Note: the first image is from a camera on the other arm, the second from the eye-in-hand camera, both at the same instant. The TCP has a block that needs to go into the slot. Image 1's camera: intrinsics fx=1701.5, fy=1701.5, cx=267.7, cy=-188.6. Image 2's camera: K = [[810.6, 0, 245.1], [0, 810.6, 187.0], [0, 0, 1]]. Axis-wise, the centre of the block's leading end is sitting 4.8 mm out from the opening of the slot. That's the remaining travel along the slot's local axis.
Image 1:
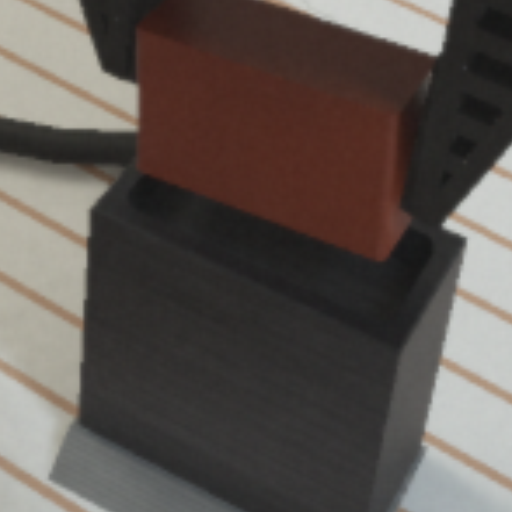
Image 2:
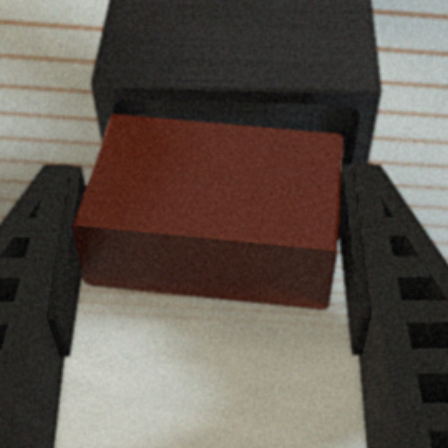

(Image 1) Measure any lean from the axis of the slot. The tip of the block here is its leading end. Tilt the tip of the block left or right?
Left

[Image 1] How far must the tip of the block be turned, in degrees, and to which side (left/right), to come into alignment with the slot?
4 degrees, left

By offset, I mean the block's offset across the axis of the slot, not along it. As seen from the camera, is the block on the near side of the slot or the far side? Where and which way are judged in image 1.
far

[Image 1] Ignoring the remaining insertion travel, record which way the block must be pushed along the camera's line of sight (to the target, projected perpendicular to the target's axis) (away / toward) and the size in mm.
Toward, 1.7 mm

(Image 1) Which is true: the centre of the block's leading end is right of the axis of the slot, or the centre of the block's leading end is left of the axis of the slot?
Left

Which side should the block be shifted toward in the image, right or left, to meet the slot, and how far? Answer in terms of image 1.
Right, 0.8 mm

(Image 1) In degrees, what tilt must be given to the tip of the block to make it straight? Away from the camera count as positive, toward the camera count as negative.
+5°

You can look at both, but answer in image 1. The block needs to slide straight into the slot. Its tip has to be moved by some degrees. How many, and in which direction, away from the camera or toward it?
5 degrees, away from the camera.
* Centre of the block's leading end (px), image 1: (278, 183)
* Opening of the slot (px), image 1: (280, 221)
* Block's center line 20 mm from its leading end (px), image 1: (286, 54)
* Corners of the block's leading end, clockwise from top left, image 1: (185, 112), (425, 198), (383, 263), (133, 168)
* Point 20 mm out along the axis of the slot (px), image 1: (296, 103)
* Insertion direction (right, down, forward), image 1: [-0.10, 0.84, 0.53]
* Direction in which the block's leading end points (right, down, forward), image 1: [-0.04, 0.89, 0.46]
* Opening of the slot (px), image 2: (235, 139)
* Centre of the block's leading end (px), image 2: (225, 156)
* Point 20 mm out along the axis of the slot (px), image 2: (230, 242)
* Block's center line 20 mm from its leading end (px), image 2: (206, 259)
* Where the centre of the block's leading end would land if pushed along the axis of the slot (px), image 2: (226, 133)
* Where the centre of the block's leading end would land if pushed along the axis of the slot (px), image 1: (274, 210)

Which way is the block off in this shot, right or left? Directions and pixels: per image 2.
It's off to the left.
